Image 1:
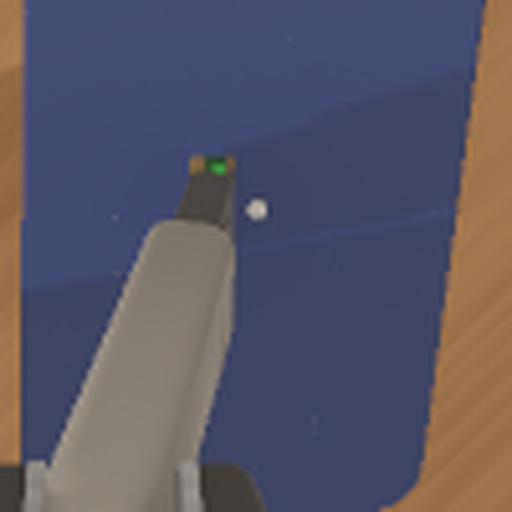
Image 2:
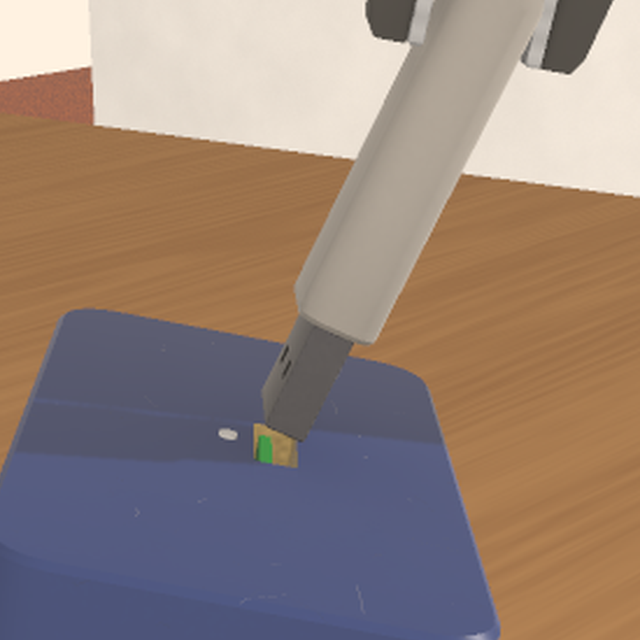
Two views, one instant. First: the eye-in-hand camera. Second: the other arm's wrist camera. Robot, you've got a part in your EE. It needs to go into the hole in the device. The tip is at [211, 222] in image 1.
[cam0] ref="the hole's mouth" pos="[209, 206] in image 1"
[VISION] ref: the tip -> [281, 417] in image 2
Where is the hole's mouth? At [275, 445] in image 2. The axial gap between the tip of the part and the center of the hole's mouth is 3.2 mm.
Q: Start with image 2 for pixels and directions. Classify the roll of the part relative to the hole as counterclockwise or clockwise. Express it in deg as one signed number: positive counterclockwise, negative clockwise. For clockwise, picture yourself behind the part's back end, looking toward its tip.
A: 2
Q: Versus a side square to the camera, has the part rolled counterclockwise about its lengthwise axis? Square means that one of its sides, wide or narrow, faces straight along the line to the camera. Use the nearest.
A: Yes
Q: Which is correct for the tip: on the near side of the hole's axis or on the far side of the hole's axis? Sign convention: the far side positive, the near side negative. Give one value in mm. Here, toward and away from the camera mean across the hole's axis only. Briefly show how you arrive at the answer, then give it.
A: Image 2: tip at [281, 417], hole at [275, 445]
Image 1: tip at [211, 222], hole at [209, 206]
Let g be the gap along the axis, d the offset away from image 2's camera, and s the offset to the right in image 2
s ≈ 0.0 mm
In image 2 it looks 3.0 mm out along the axis: 0.95 g + 0.32 d = 3.0
In image 1 it looks 1.6 mm out along the axis: 0.5 g + 0.84 d - 0.22 s = 1.6
Solving: g = 3.1 mm, d = 0.0 mm
Answer: 0.0
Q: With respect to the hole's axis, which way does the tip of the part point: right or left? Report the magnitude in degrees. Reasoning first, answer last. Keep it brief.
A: Tip at [281, 417]
30 mm back along its center line: [410, 159]
If it were straight, that would be at [342, 137]
The difference has a component of 71.0 px right
At about 10.0 px/mm, that's 71.0 / 10.0 = 7.1 mm
Its back end leans asin(7.1 / 30) = 14° that way, so its tip points left
Answer: Left, 14 degrees
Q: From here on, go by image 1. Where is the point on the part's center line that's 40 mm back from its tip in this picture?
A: [124, 472]
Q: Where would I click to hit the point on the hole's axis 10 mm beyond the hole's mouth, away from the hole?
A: [216, 256]
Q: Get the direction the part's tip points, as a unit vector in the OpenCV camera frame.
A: [0.23, -0.35, 0.91]
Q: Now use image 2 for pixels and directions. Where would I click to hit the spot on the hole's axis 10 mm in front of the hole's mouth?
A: [294, 356]
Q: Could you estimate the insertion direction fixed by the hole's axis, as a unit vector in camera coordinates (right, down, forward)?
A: [-0.18, 0.92, 0.36]
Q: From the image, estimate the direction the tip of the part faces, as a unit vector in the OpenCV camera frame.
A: [-0.41, 0.85, 0.33]
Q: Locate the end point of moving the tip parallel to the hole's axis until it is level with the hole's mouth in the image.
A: [275, 444]
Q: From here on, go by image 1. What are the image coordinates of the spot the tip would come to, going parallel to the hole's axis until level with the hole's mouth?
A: [209, 207]
